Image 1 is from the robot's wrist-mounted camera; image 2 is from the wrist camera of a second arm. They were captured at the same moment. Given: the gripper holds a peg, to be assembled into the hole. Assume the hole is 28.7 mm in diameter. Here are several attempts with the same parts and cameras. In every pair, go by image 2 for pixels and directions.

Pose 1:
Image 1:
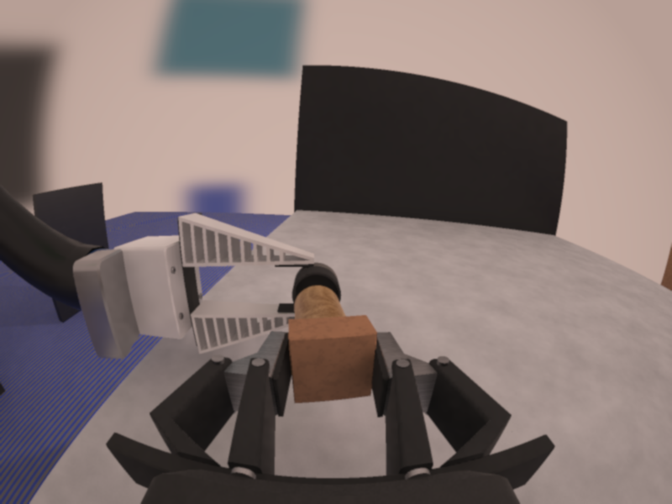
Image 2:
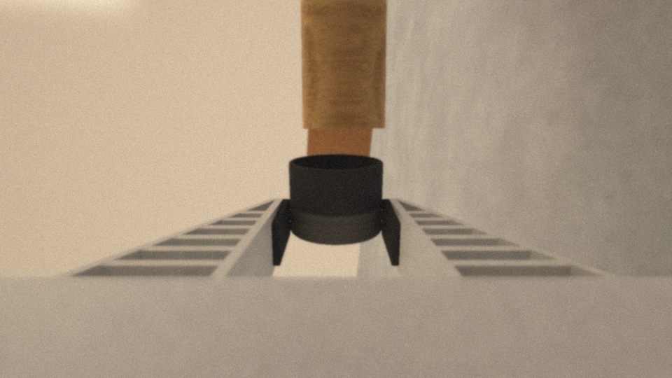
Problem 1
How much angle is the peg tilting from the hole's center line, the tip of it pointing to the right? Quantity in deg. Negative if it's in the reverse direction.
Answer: 0

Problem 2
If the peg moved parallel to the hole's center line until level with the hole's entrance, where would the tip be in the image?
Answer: (343, 161)

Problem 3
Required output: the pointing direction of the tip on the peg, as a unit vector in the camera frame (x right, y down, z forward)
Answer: [0.00, 0.99, 0.15]

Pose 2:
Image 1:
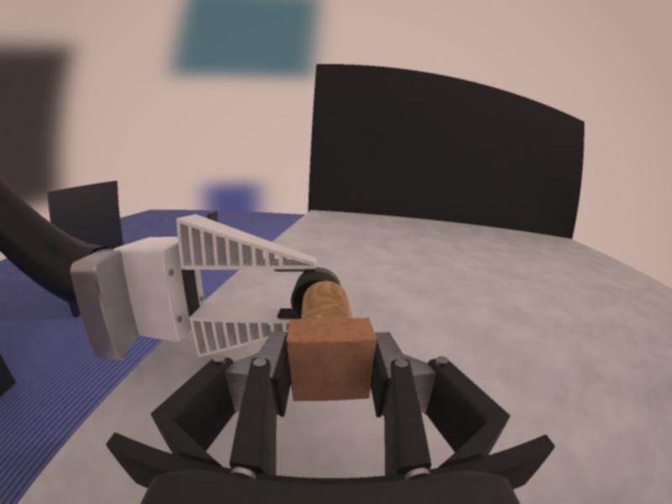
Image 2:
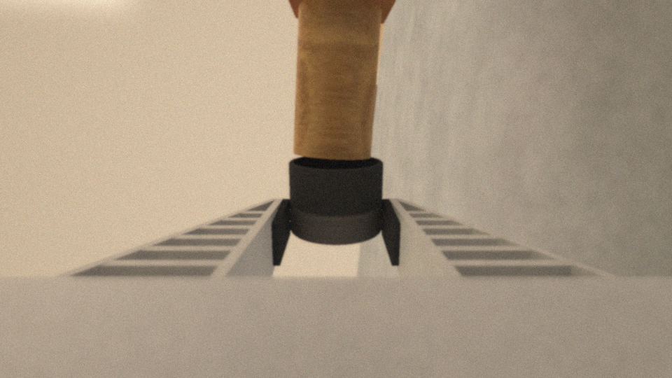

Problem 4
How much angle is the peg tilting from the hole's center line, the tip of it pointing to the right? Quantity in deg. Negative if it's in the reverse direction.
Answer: -3

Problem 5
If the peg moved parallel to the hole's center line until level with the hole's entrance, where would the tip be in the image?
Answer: (332, 158)

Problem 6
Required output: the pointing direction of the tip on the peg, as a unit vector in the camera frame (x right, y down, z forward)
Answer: [-0.06, 0.98, 0.19]

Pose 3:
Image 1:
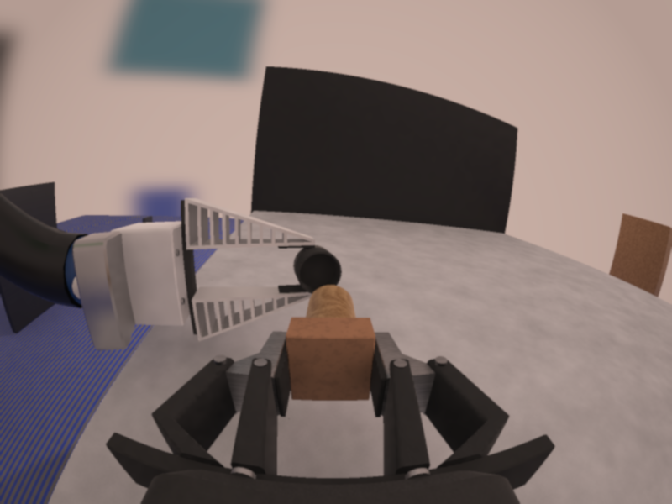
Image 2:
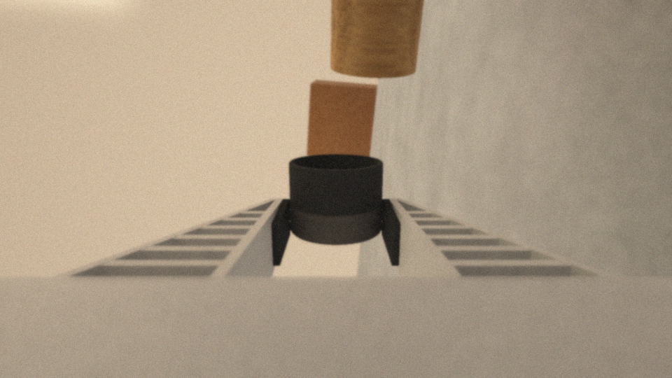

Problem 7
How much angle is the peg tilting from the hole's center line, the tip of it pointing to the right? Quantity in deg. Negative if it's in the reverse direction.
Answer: -2

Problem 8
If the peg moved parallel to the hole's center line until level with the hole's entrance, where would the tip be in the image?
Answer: (370, 161)

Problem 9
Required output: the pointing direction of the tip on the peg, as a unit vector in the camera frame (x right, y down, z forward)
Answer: [-0.02, 0.88, 0.48]

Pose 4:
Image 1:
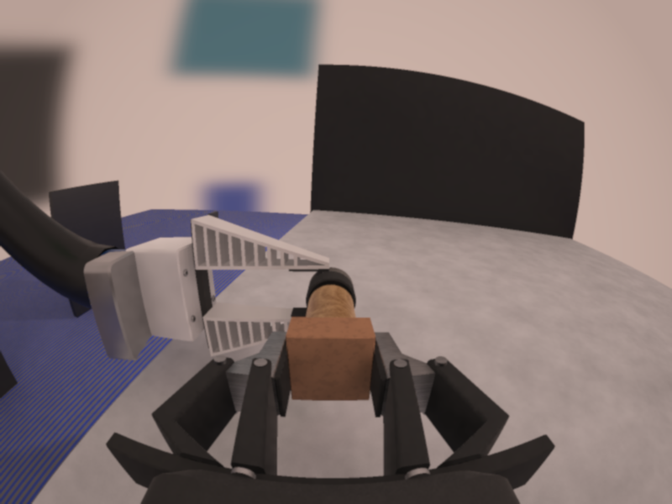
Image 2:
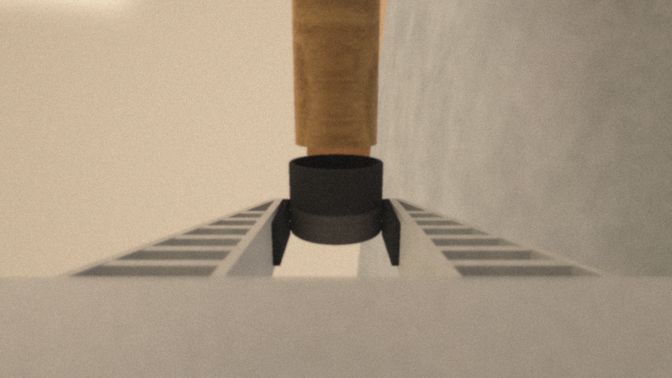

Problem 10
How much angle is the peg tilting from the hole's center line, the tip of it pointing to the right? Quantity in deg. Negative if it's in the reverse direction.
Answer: 0

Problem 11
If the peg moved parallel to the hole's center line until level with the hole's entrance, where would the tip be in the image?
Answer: (336, 161)

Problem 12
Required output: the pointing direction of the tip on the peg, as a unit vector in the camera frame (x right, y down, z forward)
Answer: [0.00, 0.97, 0.24]
